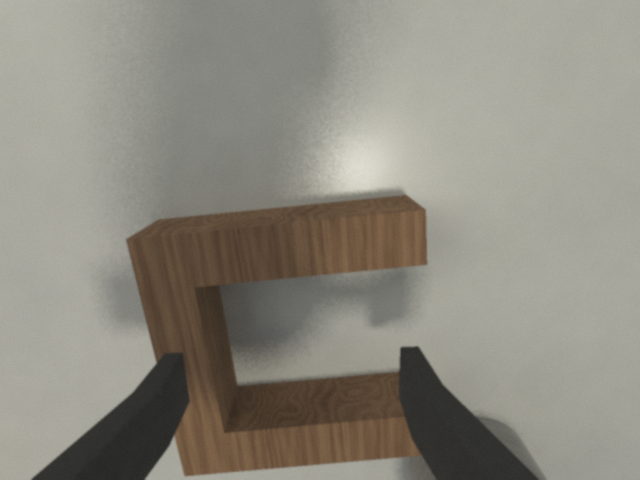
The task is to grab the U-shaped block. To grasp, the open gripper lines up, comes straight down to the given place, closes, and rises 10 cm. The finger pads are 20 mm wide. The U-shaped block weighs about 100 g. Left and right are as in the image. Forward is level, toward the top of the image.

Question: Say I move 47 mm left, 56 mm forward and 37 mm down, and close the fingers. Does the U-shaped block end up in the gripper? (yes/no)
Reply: no

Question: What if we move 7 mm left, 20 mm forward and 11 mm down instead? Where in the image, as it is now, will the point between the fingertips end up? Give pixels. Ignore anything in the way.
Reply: (274, 310)
